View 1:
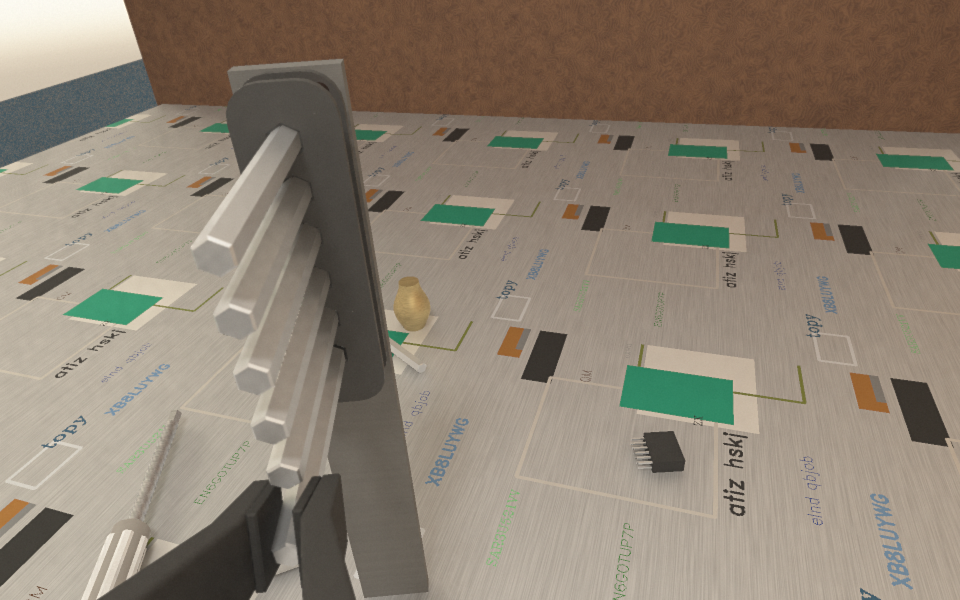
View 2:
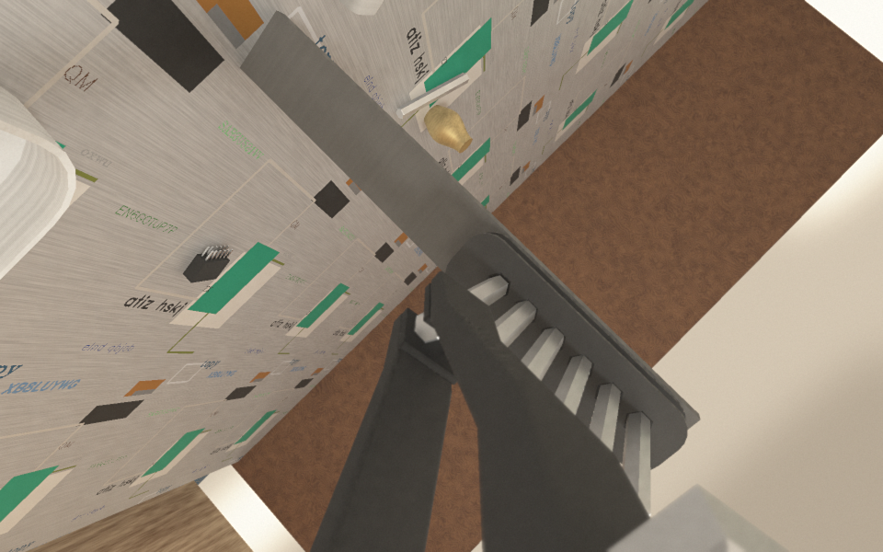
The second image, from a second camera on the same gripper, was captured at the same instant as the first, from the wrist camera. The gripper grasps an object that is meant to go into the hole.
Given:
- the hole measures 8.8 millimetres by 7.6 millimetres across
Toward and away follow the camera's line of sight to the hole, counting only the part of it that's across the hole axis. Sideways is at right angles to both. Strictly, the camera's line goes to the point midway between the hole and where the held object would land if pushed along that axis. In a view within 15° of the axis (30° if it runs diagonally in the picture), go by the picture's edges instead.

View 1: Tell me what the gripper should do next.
It's lined up and straight, so push it straight in.
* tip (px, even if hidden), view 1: (333, 355)
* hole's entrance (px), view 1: (332, 355)
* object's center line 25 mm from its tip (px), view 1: (321, 409)
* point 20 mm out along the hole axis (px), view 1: (323, 398)
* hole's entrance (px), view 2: (497, 285)
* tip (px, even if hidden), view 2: (497, 286)
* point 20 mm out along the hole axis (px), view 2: (483, 294)
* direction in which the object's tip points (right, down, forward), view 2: [0.33, -0.13, 0.93]
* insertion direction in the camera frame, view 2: [0.33, -0.13, 0.93]
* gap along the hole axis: 0 mm
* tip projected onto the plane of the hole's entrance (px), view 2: (497, 286)
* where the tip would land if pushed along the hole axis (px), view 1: (333, 355)
